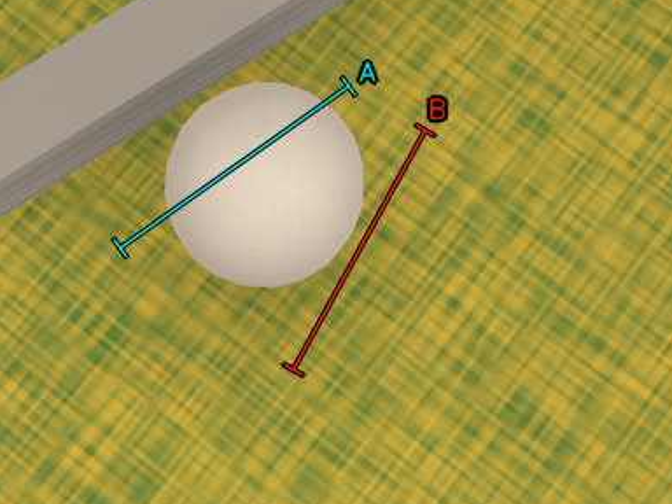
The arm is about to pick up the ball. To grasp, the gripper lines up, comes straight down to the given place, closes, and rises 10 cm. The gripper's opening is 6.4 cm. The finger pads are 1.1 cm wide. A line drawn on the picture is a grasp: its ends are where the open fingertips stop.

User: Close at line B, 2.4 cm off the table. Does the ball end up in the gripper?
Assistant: No.
